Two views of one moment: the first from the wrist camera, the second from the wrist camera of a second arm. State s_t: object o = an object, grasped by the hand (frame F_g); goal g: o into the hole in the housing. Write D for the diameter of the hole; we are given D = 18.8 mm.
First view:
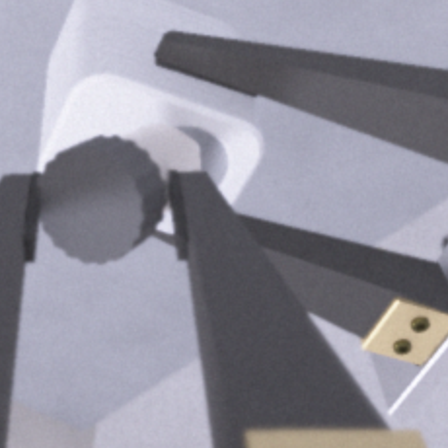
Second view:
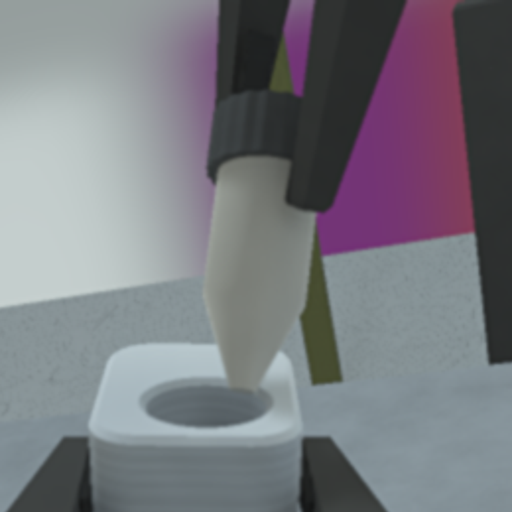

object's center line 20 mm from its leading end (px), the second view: (257, 266)
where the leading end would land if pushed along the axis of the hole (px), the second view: (242, 398)
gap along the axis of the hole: 1.3 mm
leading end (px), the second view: (242, 390)
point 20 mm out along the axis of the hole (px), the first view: (190, 229)
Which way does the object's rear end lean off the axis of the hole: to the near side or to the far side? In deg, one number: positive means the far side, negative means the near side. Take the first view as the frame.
-24
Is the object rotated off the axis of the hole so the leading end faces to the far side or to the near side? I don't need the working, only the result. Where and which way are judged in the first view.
far side
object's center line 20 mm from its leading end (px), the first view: (148, 172)
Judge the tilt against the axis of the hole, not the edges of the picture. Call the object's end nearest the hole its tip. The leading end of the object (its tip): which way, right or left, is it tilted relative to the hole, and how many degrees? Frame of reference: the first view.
Right, 24°
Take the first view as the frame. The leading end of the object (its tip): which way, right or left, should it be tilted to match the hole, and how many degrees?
Left, 24°
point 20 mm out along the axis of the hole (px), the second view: (206, 273)
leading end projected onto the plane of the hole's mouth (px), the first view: (189, 145)
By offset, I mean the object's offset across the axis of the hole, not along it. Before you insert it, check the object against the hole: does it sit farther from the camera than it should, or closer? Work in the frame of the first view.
Closer
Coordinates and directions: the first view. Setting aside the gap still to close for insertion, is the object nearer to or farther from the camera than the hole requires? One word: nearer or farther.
nearer
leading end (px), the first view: (190, 149)
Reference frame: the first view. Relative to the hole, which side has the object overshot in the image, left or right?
Right
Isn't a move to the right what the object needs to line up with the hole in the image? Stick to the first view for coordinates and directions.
No
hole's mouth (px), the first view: (183, 168)
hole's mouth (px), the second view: (206, 400)
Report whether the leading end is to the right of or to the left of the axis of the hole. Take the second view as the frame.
right
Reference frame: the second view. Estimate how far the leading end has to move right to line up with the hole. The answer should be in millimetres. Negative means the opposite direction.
-5.6
